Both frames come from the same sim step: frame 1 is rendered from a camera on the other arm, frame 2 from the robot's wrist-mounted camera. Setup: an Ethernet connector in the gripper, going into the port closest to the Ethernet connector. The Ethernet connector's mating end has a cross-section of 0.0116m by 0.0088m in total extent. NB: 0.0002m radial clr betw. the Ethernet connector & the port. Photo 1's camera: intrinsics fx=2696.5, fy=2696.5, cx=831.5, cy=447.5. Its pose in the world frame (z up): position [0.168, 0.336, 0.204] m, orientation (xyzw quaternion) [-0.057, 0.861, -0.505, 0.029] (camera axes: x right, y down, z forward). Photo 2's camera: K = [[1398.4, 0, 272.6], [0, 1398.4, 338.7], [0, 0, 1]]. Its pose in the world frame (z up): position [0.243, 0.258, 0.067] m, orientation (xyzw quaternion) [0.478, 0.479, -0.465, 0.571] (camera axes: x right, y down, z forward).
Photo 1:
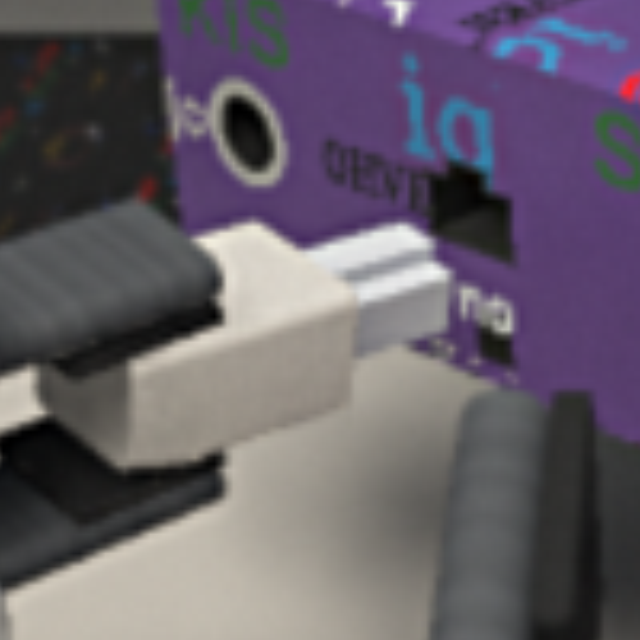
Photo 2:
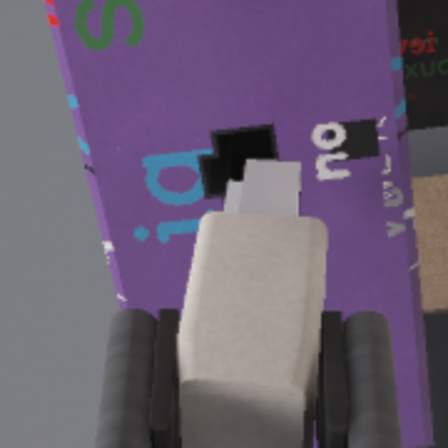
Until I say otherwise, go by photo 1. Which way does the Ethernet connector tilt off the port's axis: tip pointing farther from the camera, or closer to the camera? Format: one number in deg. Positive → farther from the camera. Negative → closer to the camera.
0

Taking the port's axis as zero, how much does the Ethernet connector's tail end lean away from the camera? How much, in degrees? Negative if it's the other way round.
0

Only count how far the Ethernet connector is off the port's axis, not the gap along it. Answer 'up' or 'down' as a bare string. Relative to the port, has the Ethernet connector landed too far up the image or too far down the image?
down

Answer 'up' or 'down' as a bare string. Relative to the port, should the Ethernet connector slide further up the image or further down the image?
up

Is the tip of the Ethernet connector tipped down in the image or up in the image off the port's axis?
Down

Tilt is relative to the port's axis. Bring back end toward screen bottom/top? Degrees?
Toward screen bottom, 6°

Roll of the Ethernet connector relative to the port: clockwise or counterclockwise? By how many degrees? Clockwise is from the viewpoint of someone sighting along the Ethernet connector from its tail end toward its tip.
9° clockwise

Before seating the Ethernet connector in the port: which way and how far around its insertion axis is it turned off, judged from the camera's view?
clockwise 9°

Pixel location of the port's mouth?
(469, 216)

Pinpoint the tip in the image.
(416, 278)

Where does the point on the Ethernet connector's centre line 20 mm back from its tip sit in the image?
(263, 325)

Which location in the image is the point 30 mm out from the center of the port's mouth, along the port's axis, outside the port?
(256, 310)

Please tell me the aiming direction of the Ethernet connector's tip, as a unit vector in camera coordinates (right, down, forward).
[0.67, -0.29, 0.69]

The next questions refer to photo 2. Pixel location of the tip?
(273, 198)

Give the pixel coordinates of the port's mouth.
(249, 172)

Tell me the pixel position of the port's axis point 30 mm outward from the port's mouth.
(244, 309)

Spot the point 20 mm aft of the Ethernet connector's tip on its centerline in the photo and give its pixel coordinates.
(259, 302)

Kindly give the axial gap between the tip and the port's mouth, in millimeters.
9.6

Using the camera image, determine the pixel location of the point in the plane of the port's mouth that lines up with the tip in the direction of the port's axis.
(273, 159)

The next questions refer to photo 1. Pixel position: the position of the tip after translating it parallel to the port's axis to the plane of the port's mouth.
(480, 248)
